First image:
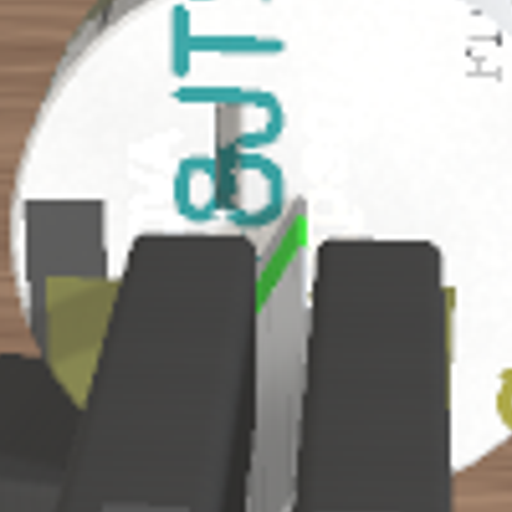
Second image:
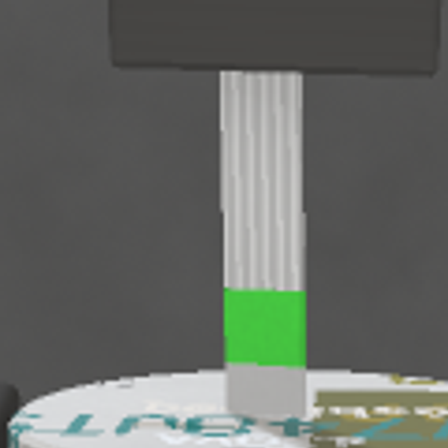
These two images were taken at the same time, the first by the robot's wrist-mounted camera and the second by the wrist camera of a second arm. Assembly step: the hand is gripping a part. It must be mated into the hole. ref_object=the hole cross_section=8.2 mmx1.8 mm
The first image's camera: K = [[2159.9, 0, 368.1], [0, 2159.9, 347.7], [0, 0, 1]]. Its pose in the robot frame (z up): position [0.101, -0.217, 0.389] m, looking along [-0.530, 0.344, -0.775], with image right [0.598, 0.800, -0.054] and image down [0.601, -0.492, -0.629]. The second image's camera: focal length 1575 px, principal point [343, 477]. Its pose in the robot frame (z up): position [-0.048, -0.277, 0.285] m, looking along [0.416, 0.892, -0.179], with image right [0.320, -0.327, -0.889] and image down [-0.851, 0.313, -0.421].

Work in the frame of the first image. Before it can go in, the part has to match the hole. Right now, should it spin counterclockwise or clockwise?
counterclockwise

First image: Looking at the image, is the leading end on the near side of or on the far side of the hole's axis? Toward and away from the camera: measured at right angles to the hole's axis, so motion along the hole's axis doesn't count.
Far side

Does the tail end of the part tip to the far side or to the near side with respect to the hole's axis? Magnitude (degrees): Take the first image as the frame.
1° to the near side

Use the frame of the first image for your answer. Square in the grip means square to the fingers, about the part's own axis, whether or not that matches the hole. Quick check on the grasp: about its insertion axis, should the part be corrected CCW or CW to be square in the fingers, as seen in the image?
CCW

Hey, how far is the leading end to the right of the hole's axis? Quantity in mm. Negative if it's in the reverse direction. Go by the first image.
+4

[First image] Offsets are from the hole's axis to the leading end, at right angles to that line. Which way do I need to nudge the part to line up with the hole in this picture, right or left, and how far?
Left, 4 mm

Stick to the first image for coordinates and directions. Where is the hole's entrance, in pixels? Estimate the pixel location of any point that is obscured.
[226, 158]

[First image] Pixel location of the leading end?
[278, 237]

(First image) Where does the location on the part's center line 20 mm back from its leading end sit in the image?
[278, 344]

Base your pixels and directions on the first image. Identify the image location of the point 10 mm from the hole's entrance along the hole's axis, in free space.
[219, 208]

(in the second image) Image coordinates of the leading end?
[266, 414]

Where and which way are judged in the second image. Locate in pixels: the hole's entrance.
[188, 425]

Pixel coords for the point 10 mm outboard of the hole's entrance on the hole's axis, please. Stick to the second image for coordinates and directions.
[186, 297]

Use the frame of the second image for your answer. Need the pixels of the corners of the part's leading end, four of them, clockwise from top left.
[226, 411], [231, 410], [307, 416], [302, 417]

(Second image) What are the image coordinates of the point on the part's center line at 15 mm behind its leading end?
[262, 225]

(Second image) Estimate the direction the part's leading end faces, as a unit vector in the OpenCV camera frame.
[0.01, 0.98, 0.20]

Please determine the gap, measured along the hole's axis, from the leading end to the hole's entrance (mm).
0

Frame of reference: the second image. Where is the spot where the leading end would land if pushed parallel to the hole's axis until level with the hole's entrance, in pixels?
[266, 417]

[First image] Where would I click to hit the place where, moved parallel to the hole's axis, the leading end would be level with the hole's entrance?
[278, 235]
